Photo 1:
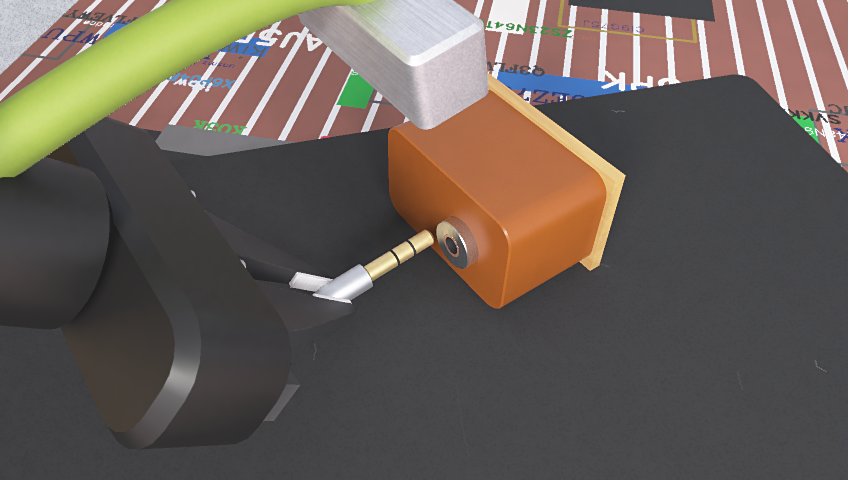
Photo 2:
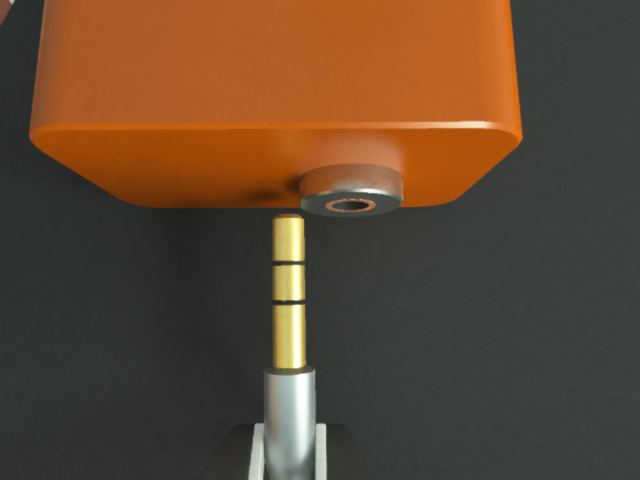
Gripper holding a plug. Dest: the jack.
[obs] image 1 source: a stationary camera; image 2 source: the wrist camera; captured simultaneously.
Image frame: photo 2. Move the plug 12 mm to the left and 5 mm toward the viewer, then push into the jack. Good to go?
No. That move goes the wrong way. Swing the plug's back end 6° toward the viewer, pivoting on its tip. Shift the plug 12 mm to the right and 5 mm toward the viewer. Then push it straight in.
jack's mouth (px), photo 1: [451, 245]
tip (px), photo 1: [430, 235]
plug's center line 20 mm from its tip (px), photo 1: [387, 262]
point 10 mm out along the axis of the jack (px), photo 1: [429, 257]
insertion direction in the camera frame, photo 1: [0.81, -0.42, 0.41]
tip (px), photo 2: [287, 215]
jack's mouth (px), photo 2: [350, 205]
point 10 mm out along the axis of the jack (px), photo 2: [351, 258]
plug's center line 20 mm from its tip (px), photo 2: [288, 317]
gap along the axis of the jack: 1 mm
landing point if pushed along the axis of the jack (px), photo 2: [287, 212]
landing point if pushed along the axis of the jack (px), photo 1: [431, 234]

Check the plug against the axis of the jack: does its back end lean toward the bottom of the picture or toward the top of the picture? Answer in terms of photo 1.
down
